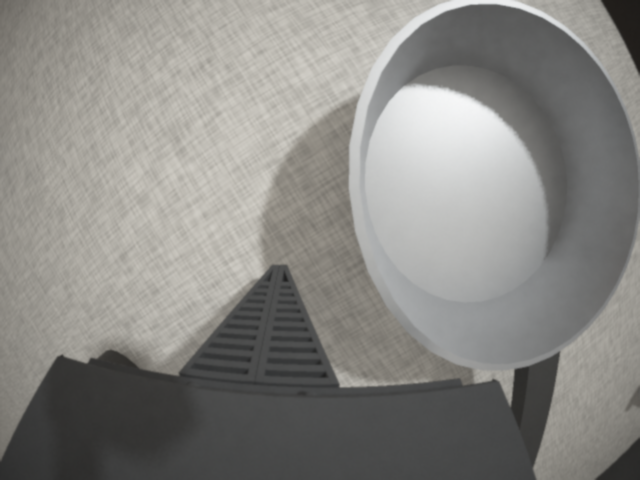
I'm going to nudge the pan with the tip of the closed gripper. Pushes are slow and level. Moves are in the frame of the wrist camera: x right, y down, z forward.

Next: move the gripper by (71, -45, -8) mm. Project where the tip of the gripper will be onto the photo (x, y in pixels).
(427, 182)

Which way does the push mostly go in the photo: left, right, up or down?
right

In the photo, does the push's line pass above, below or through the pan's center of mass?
Above it

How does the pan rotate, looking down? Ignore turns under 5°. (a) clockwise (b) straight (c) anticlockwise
a

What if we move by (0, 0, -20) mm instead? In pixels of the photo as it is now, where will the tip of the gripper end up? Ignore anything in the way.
(274, 282)

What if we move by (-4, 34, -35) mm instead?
(261, 371)
